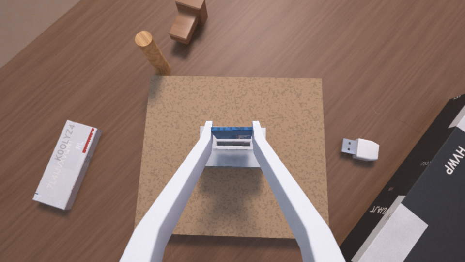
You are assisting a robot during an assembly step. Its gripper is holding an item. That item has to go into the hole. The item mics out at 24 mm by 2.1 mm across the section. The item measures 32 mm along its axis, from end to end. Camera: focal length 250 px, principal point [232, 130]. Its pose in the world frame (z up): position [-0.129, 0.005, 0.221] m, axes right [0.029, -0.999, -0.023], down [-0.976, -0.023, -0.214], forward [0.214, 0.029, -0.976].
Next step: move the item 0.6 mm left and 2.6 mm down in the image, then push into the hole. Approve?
Yes. It's already straight, so go ahead.

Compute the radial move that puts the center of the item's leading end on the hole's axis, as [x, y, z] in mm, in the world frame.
[-2.6, 0.5, 0.0]

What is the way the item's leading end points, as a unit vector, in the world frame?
[0.03, -0.02, -1.00]

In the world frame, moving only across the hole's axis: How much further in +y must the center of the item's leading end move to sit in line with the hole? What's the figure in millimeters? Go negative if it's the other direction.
0.5

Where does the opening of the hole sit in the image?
[233, 143]

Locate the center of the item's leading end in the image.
[233, 137]

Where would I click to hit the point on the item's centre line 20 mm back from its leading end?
[232, 132]

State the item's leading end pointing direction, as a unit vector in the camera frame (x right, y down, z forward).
[0.05, 0.18, 0.98]

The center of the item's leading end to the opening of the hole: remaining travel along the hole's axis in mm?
Unclear from nearly end-on: roughly 1 to 20 mm. A look from the side would settle it.

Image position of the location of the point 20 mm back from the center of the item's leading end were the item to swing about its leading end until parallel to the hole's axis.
[233, 131]

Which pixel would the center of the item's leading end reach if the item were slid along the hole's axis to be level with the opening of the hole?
[234, 140]
